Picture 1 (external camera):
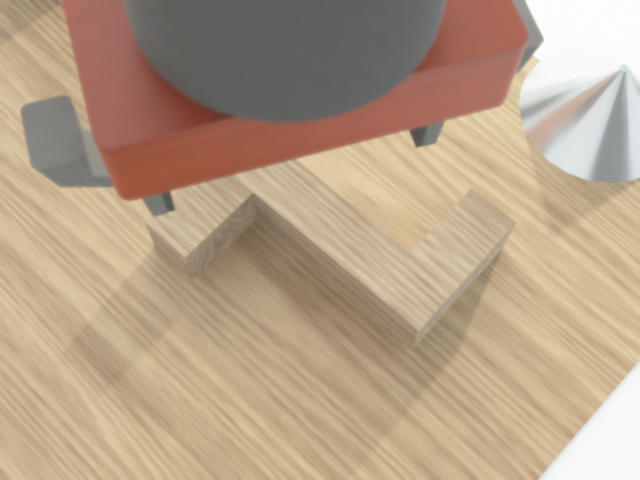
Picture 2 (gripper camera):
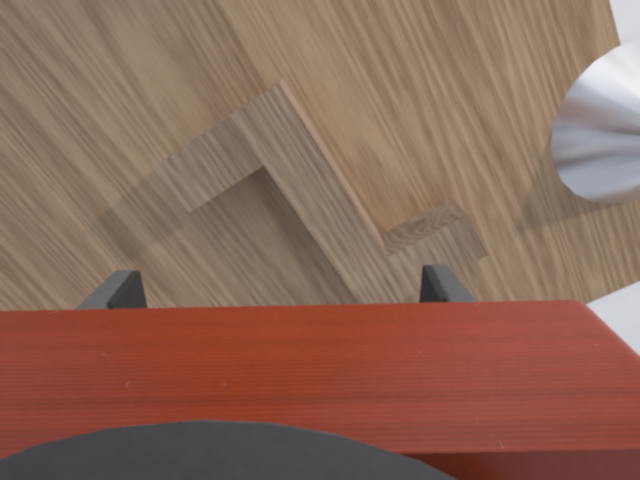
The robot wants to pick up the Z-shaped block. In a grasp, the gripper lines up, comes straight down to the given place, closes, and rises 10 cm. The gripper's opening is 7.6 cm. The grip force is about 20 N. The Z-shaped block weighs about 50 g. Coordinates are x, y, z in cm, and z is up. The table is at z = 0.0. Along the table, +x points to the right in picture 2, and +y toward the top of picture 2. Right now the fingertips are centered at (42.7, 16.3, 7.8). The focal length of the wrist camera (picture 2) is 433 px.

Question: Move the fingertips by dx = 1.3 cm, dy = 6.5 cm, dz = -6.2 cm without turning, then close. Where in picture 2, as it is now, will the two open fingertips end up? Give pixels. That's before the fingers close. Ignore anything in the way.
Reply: (215, 36) and (435, 33)

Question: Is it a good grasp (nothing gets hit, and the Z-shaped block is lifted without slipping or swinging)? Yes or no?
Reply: No

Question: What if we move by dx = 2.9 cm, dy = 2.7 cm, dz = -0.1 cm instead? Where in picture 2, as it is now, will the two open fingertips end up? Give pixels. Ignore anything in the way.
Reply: (243, 198) and (541, 192)

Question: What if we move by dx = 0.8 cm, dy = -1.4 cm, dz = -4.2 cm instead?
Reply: (211, 264) and (412, 260)
